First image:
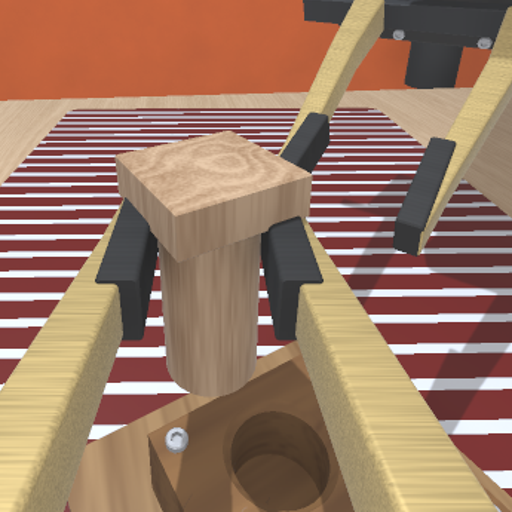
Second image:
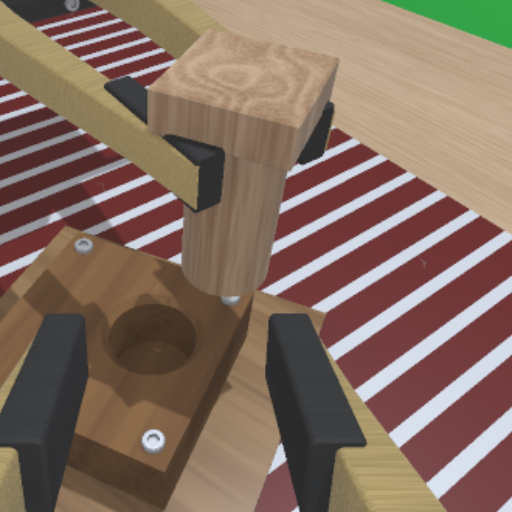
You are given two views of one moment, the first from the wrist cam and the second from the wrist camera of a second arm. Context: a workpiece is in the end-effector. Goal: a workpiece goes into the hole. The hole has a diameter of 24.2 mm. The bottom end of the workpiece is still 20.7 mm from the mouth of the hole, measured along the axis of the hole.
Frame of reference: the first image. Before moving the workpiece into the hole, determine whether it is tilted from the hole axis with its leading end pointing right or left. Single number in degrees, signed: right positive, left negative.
1
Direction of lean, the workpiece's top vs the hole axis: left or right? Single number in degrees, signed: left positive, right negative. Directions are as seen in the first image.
1
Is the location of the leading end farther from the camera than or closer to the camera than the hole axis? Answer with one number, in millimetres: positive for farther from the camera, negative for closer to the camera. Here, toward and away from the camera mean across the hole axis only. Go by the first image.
5
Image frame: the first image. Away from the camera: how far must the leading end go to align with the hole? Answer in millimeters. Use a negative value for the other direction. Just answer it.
-5
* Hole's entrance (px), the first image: (280, 450)
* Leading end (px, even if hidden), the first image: (211, 363)
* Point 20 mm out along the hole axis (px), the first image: (285, 392)
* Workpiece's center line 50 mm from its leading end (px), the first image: (208, 178)
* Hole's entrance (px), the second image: (152, 332)
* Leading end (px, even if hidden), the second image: (223, 270)
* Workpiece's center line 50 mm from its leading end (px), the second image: (246, 87)
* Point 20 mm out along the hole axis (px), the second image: (151, 282)
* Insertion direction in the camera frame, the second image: [-0.02, 0.69, 0.72]
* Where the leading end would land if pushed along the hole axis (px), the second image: (218, 322)
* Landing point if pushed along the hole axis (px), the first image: (211, 422)
